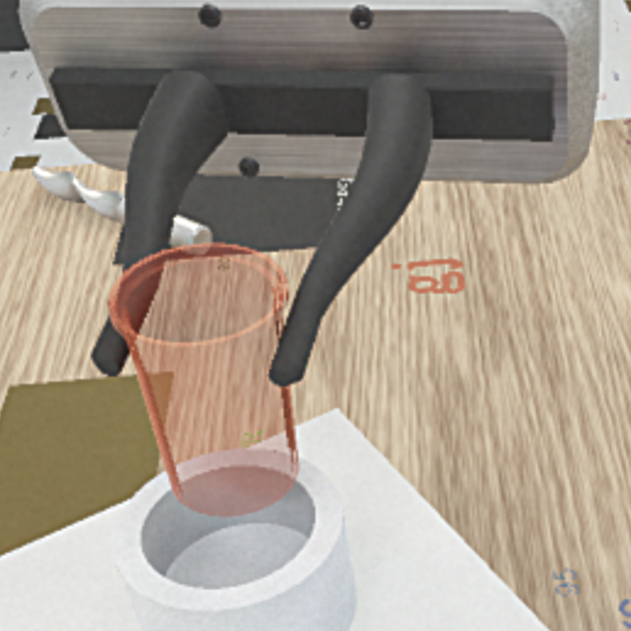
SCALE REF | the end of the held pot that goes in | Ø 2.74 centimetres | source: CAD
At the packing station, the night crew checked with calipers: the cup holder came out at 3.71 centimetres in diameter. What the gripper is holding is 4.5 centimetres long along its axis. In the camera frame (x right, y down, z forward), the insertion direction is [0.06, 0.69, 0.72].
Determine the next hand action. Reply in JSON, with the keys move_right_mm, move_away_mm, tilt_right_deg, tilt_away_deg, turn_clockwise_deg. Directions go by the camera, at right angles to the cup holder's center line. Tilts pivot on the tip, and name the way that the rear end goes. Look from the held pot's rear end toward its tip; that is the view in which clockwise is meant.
{"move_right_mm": -4.1, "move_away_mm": -8.1, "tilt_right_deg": -2, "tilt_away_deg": 1, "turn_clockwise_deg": 0}
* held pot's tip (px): (234, 471)
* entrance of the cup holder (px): (228, 524)
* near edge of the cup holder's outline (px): (244, 584)
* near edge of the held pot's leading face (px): (246, 514)
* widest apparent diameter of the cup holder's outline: 178 px
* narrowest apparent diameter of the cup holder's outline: 118 px
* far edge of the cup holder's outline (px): (214, 469)
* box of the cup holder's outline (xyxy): [140, 465, 315, 588]
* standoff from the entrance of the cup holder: 6.8 mm
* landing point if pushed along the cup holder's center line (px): (240, 494)
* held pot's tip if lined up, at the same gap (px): (221, 500)
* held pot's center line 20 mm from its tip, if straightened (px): (215, 397)
